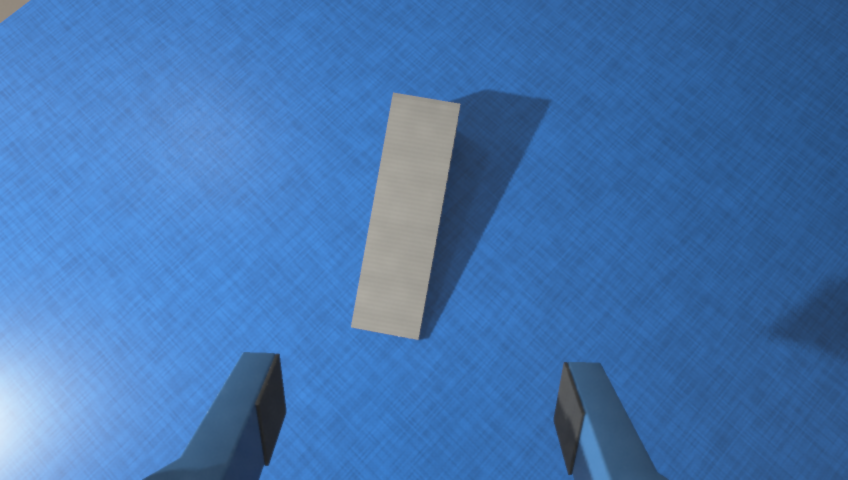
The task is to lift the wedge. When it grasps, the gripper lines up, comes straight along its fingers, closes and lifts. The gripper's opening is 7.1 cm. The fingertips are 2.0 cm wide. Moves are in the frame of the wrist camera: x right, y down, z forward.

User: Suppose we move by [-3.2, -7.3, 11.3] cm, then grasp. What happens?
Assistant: A finger hits the wedge on the way in.

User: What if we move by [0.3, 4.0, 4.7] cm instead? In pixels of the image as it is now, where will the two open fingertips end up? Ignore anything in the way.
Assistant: [328, 461] and [533, 467]

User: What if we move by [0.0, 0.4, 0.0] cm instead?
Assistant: [283, 397] and [558, 405]

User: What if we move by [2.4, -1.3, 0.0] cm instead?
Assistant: [378, 331] and [652, 339]

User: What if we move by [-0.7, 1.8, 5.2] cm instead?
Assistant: [302, 394] and [501, 400]
